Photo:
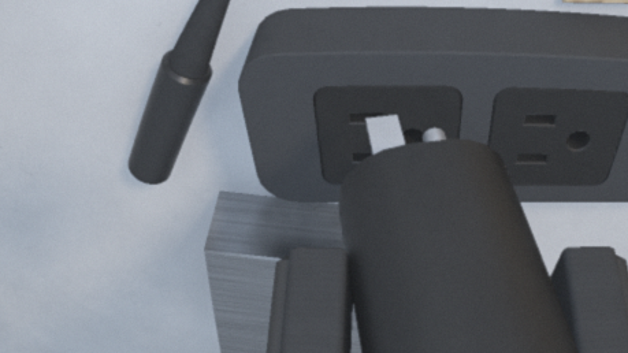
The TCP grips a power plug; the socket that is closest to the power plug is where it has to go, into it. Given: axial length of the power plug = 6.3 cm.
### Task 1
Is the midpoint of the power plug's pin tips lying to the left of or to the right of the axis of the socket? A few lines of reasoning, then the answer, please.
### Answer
Tip at (405, 138), socket at (388, 139)
Gap along the axis ≈ 13.5 mm
Pushed straight in, it lands at (405, 99)
Its miss has a component of 16.8 px to the right
Scale that way ≈ 4.27 px/mm
Offset = 16.8 / 4.27 = 3.9 mm
=> Right
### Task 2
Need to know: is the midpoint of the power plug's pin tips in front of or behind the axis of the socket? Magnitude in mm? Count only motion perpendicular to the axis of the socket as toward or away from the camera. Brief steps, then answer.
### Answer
Tip at (405, 138), socket at (388, 139)
Gap along the axis ≈ 13.5 mm
Pushed straight in, it lands at (405, 99)
Its miss has a component of 39.8 px toward the viewer
Scale that way ≈ 3.29 px/mm
Offset = 39.8 / 3.29 = 12.1 mm
=> 12.1 mm in front
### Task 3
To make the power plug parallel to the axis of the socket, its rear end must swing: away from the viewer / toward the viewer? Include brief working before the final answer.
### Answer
If it were straight, the power plug would be seen about 41° from end-on
It's seen about 44° from end-on
Its rear end leans 44 - 41 = 3° away from the viewer, so its tip points toward the viewer
=> Toward
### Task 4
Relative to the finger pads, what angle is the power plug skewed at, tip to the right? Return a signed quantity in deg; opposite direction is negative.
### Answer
-10
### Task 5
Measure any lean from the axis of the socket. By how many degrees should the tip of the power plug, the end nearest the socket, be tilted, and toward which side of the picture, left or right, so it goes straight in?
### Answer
10° to the right
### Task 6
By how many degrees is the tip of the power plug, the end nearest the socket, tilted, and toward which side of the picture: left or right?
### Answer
10° to the left
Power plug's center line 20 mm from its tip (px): (425, 209)
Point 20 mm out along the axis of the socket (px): (387, 199)
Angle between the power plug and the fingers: 12 degrees
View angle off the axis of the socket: 41 degrees
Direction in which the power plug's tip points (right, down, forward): [-0.18, -0.75, 0.63]
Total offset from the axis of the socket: 12.7 mm
